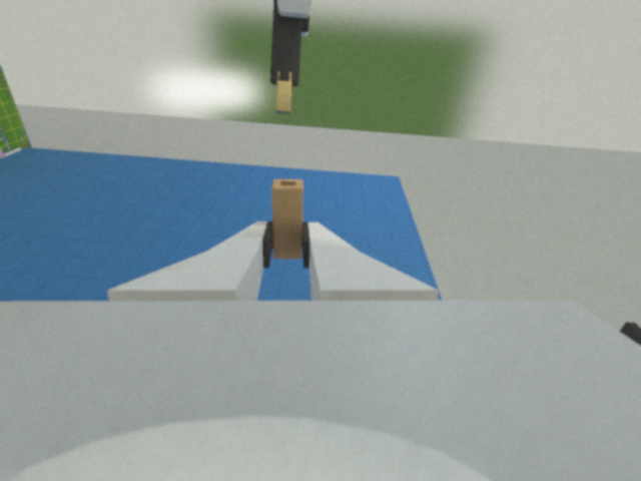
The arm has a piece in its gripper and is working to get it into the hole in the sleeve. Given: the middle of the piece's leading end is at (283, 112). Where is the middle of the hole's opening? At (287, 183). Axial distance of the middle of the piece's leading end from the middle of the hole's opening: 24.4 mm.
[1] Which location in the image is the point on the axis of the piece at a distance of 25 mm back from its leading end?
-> (286, 33)

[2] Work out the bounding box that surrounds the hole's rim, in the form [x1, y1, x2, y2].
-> [279, 180, 295, 186]

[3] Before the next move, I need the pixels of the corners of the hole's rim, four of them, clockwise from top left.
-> (280, 180), (295, 181), (295, 186), (279, 185)

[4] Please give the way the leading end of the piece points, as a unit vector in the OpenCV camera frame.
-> [-0.06, 0.99, 0.11]

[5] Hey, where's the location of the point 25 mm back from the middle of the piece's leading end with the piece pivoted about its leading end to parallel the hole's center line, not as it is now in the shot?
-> (282, 25)

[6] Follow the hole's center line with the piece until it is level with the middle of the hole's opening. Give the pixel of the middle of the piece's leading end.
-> (283, 182)

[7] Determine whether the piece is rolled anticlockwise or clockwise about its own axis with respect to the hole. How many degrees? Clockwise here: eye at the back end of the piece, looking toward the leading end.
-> Can't tell exactly from this view: probably between 11° clockwise and 20° anticlockwise. I'd look again from closer, or from another side.

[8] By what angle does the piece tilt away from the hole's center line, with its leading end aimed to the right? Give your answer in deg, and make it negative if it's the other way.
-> -3

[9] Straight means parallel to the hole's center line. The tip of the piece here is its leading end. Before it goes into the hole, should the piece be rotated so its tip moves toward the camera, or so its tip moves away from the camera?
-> It should be rotated so its tip moves away from the camera.

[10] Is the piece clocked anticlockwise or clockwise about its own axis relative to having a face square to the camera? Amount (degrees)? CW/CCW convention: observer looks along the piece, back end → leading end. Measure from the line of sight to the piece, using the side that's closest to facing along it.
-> Can't tell exactly from this view: probably between 9° clockwise and 23° anticlockwise. A closer look or another angle would help.

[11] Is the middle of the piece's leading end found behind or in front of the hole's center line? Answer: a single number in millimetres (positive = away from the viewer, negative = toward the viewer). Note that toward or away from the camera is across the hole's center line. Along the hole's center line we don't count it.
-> +1

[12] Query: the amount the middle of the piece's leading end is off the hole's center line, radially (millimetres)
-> 2 mm
